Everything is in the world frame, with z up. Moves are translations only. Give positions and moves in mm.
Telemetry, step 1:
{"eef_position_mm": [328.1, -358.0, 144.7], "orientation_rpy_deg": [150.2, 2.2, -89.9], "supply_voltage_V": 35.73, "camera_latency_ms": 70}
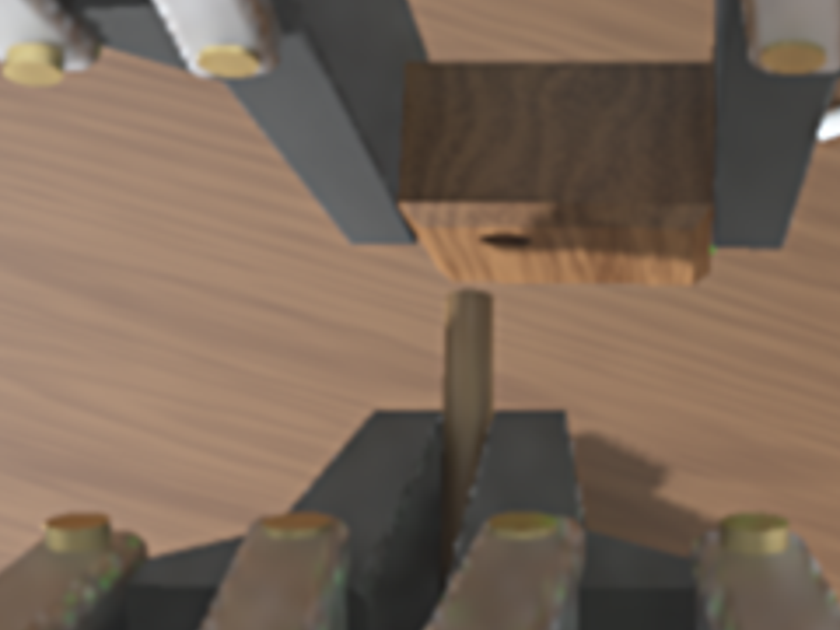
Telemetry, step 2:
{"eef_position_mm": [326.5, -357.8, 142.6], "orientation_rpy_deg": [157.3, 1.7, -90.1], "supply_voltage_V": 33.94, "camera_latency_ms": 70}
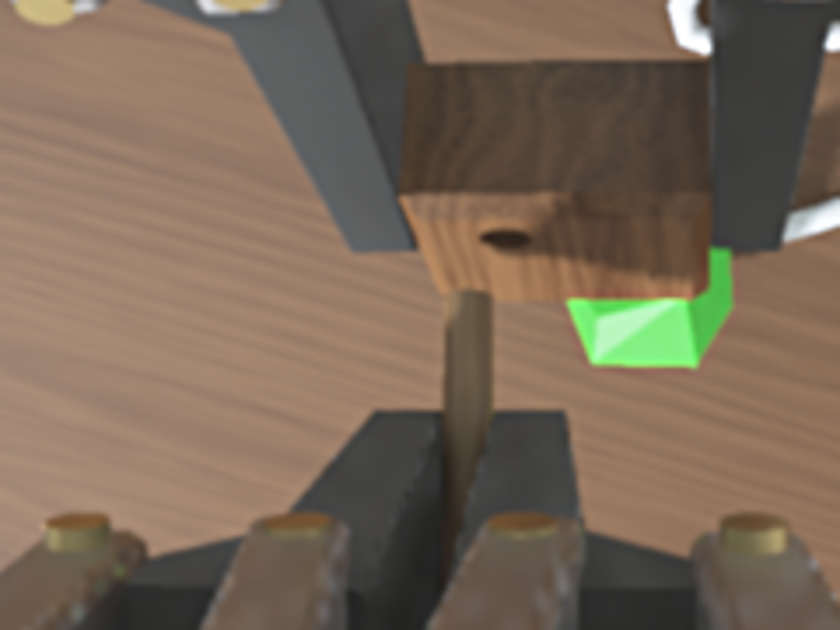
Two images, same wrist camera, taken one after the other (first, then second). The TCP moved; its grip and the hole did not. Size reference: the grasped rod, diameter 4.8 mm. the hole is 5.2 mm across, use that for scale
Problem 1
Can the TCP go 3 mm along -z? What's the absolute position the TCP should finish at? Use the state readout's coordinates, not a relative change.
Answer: [326.5, -357.8, 139.6]
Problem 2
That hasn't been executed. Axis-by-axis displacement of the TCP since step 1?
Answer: [-1.6, 0.2, -2.1]
